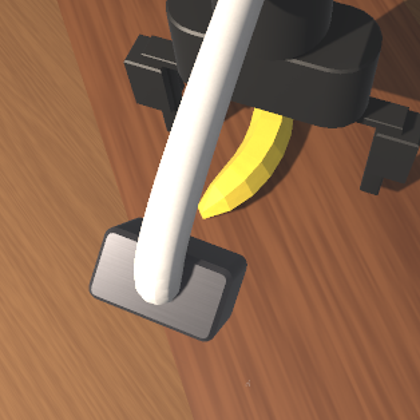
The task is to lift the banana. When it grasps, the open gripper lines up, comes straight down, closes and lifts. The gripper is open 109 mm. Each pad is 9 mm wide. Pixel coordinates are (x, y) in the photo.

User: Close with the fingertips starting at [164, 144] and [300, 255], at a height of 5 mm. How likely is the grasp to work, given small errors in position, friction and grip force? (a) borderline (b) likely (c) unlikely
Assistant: b
